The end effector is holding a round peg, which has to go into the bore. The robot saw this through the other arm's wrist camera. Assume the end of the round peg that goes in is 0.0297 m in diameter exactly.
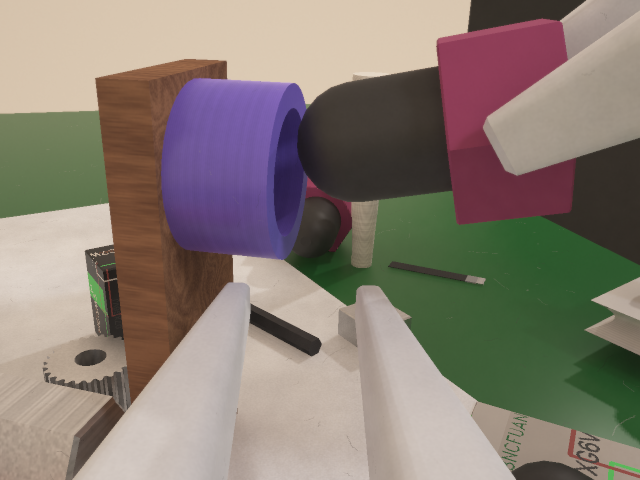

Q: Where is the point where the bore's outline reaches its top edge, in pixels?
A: (294, 108)
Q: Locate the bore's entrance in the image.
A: (290, 173)
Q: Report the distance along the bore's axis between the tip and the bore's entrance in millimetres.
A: 3.4 mm
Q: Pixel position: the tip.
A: (300, 151)
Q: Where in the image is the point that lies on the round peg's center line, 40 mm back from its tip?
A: (461, 126)
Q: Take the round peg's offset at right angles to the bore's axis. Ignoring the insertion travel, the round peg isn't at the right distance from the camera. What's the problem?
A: It's too close to the camera.
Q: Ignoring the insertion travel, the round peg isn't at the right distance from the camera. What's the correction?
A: Move it farther from the camera.
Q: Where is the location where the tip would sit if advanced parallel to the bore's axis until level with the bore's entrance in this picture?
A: (287, 150)
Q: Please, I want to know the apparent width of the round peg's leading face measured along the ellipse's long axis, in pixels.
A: 23 px
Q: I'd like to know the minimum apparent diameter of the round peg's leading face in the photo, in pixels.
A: 6 px
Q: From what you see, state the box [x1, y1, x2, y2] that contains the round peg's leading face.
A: [297, 139, 303, 162]
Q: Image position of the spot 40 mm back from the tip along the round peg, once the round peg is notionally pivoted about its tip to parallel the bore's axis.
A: (461, 162)
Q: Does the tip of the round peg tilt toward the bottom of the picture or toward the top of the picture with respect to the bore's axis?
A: Down
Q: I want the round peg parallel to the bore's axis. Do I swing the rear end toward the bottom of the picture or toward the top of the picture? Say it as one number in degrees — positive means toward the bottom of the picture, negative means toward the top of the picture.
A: 12
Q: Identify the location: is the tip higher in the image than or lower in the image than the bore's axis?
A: Higher
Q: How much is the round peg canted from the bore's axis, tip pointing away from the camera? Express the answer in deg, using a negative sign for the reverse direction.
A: 2
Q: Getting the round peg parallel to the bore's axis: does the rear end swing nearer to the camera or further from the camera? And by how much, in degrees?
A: Further, 2°
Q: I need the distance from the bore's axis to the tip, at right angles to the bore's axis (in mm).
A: 7.7 mm
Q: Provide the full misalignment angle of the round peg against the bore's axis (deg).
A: 12°
